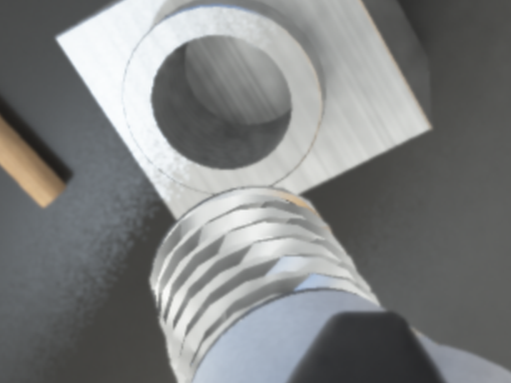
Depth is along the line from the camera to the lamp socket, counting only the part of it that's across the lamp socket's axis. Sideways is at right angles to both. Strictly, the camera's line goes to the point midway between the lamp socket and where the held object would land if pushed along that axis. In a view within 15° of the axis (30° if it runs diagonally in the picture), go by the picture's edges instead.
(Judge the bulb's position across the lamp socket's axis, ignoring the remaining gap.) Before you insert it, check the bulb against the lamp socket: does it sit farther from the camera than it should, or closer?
Farther
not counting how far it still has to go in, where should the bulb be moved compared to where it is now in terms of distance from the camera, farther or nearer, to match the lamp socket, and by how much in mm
nearer, 2 mm
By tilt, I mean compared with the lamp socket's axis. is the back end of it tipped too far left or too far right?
right
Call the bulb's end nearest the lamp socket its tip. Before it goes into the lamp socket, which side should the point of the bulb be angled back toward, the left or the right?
It should be angled back toward the right.
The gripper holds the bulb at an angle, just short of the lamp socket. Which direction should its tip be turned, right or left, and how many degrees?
Right, 26 degrees
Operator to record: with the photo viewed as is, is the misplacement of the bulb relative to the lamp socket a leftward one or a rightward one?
Rightward
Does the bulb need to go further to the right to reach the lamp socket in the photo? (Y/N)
N
